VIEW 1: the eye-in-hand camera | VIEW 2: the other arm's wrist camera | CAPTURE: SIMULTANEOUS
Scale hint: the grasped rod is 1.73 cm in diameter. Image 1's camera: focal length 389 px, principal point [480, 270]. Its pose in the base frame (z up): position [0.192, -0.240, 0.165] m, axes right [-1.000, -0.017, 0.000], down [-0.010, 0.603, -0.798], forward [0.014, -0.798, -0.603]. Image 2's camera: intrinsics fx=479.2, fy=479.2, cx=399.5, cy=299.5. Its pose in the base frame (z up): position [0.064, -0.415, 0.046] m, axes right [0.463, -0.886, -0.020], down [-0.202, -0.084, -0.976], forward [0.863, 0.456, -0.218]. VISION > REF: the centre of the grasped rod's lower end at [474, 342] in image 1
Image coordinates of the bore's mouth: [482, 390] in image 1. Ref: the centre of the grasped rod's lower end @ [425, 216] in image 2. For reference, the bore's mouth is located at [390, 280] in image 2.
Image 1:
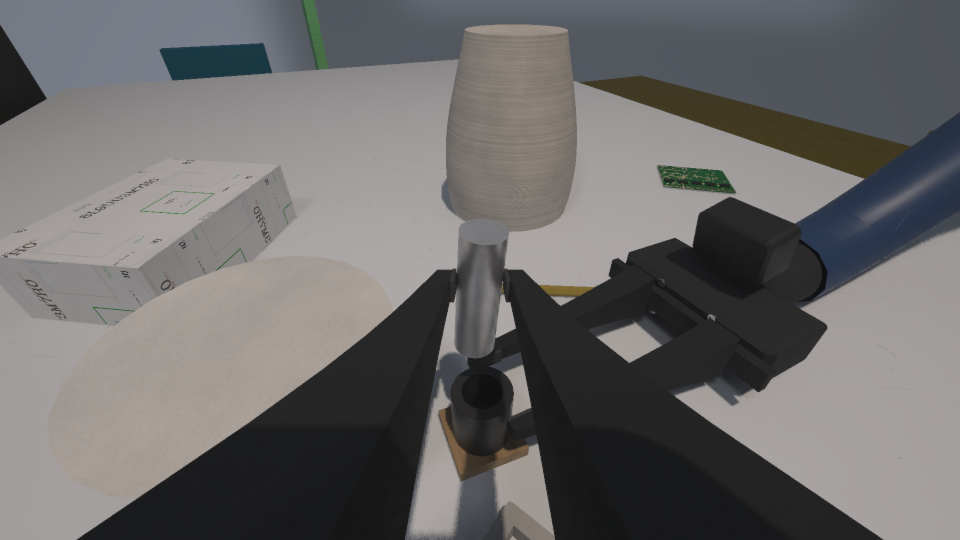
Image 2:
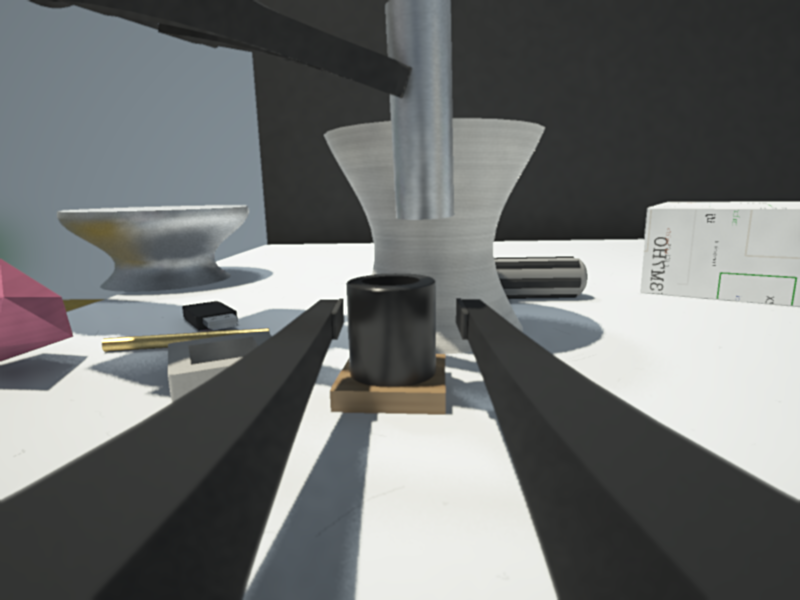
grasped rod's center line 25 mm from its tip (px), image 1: [478, 298]
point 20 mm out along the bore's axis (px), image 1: [482, 360]
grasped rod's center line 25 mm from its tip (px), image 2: [422, 127]
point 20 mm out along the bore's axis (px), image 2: [389, 215]
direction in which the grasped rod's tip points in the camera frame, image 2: [0.05, 0.96, 0.28]
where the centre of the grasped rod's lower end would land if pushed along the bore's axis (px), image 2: [425, 280]
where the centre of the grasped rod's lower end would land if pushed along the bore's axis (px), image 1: [474, 371]

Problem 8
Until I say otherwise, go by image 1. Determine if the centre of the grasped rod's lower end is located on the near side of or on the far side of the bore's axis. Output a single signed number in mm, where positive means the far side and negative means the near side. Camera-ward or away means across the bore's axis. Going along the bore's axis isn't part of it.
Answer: 10

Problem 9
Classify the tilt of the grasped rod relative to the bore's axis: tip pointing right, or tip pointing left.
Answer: left

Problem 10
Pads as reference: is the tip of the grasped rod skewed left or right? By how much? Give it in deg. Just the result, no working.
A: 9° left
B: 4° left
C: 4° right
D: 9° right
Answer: B

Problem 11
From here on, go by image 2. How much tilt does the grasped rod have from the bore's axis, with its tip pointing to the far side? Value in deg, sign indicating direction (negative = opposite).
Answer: 3

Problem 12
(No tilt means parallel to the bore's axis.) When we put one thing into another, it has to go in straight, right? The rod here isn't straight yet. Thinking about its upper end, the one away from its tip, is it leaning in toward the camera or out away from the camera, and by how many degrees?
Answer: In toward the camera, 3 degrees.
